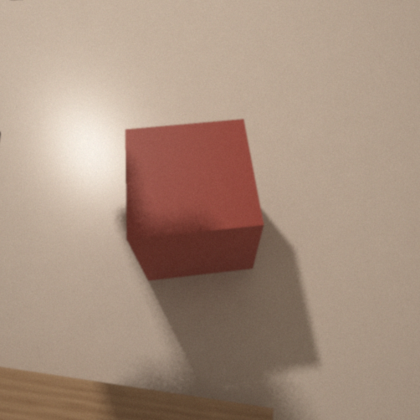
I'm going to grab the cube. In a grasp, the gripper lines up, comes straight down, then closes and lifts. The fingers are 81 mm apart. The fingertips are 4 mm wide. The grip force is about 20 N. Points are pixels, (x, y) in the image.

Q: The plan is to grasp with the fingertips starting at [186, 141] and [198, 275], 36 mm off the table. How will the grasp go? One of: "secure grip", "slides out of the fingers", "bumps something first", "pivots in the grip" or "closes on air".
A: secure grip
